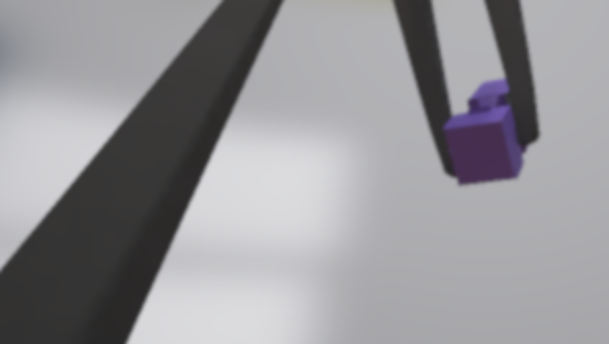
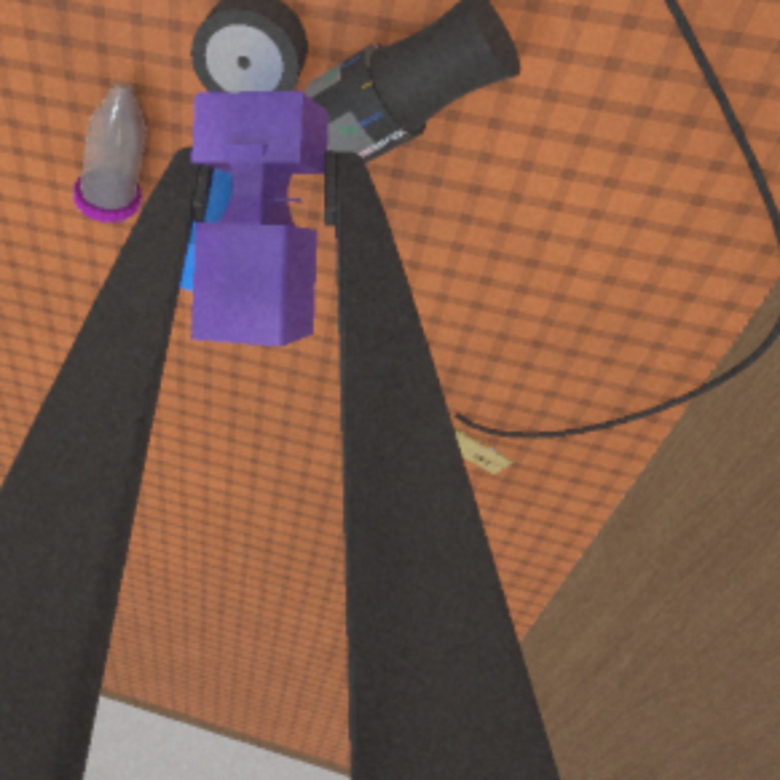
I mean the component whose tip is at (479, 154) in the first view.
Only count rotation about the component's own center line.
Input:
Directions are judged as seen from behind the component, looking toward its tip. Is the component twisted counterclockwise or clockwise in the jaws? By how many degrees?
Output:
15° counterclockwise

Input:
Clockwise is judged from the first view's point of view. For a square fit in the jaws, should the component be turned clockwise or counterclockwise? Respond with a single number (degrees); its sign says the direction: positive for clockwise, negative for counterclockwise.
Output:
-15
